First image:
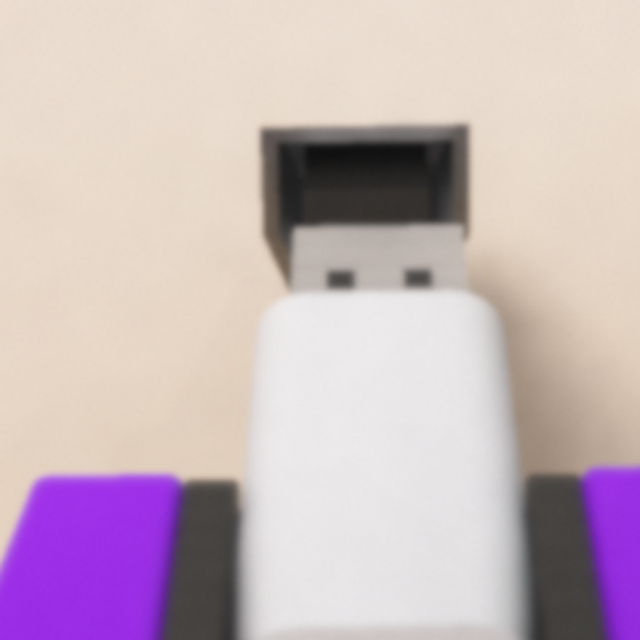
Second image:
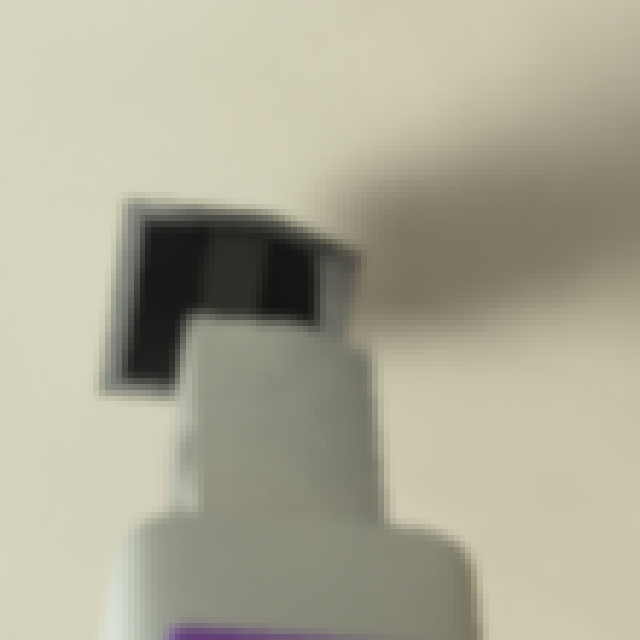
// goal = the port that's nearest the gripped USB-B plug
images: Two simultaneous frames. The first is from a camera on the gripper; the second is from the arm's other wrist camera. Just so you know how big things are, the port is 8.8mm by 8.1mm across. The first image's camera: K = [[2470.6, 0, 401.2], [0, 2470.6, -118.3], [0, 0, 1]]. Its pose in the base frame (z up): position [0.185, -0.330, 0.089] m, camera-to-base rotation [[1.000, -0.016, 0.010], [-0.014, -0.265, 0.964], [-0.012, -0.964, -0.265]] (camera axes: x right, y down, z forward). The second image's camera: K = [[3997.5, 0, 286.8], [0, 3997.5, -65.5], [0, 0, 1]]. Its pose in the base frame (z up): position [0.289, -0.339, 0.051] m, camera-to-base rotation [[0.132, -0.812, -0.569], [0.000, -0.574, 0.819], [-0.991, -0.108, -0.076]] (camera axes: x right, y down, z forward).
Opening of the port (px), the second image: [230, 309]
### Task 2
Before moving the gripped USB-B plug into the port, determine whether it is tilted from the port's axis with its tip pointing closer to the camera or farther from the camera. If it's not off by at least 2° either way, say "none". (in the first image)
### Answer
Closer
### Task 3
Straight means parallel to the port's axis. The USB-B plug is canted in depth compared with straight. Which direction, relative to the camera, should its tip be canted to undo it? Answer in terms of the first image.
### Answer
Away from the camera
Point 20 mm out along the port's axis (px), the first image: [366, 403]
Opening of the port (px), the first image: [366, 216]
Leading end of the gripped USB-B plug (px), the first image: [379, 292]
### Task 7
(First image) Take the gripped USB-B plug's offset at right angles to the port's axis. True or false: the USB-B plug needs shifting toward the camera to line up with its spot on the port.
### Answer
True
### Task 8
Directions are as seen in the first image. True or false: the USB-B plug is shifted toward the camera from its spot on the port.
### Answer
False
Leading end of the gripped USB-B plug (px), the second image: [269, 396]
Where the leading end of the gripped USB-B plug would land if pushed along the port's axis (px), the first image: [378, 244]
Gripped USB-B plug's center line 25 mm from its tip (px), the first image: [383, 596]
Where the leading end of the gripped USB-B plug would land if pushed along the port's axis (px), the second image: [270, 301]
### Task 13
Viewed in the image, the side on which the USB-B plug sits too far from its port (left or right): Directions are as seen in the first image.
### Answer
Right
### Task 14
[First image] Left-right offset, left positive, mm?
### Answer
-0.6 mm
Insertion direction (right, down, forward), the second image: [0.00, -0.57, 0.82]
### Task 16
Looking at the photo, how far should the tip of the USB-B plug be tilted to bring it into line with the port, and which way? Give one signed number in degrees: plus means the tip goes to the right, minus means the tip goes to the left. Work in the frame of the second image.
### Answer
3°
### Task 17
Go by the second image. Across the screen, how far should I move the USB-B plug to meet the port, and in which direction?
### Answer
1.6 mm to the left
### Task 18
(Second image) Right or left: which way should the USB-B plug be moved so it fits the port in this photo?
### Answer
left
